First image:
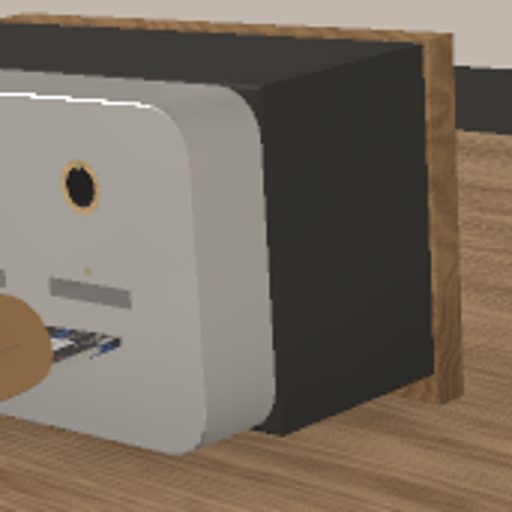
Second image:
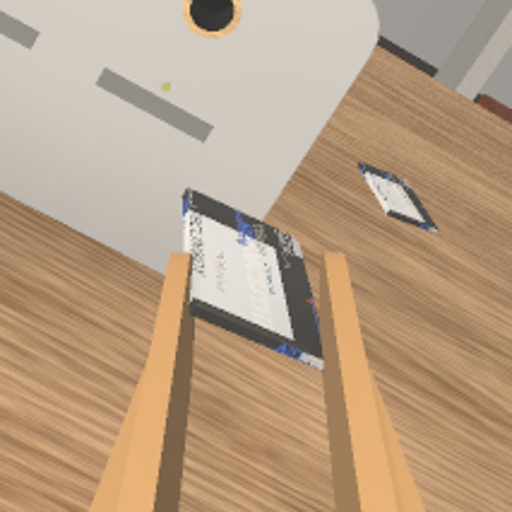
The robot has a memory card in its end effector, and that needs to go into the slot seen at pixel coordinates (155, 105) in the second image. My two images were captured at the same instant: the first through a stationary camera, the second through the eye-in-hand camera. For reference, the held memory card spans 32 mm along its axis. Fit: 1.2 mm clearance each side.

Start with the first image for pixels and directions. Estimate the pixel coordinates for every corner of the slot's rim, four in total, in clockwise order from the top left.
[48, 276], [130, 290], [131, 309], [50, 295]

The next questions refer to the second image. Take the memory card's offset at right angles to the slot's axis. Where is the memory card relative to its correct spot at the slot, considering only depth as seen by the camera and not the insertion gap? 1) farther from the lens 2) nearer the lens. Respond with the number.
1

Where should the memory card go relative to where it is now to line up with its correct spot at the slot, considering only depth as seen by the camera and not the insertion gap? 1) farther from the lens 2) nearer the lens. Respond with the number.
2

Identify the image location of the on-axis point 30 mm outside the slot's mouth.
[135, 173]

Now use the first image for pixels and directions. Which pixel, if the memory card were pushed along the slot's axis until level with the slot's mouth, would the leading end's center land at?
[159, 306]

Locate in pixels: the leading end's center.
[77, 334]

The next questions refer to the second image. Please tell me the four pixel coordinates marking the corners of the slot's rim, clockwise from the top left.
[104, 67], [214, 126], [203, 143], [95, 84]

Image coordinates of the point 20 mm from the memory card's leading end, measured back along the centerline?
[251, 286]

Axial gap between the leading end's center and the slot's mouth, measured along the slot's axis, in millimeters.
25.0 mm

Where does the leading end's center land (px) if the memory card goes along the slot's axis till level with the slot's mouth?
[243, 155]

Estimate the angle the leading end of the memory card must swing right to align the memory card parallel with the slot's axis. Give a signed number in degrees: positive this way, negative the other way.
7

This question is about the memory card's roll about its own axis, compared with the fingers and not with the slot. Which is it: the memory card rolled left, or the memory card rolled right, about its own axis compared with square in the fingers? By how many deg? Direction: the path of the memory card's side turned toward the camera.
31° right

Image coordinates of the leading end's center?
[240, 216]

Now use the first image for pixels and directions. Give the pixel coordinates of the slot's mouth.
[89, 293]

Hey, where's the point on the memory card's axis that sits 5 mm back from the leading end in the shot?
[62, 340]

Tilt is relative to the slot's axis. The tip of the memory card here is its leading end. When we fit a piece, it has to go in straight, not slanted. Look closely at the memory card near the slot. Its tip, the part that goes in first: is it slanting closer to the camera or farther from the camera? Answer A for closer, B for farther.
B
